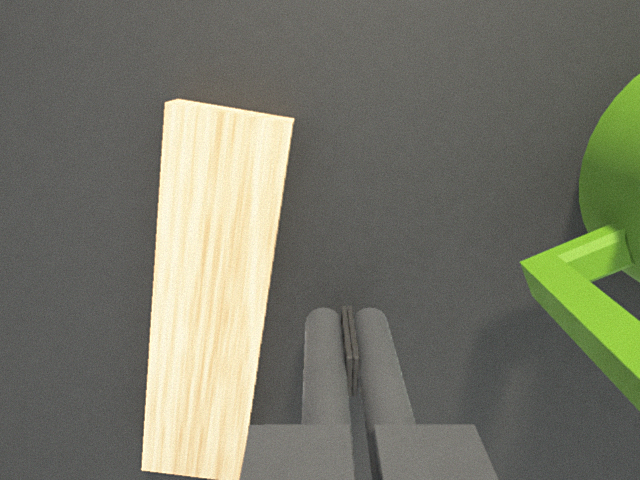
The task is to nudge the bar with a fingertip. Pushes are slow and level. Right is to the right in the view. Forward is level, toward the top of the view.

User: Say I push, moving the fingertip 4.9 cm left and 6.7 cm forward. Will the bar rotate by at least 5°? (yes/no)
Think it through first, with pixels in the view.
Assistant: The push goes from [346, 322] to [177, 112].
In the view, it goes mostly up.
The center of mass is at [211, 308].
The push's line passes right of the center of mass.
Pushing up, right of the center of mass, turns it counterclockwise.
Answer: yes
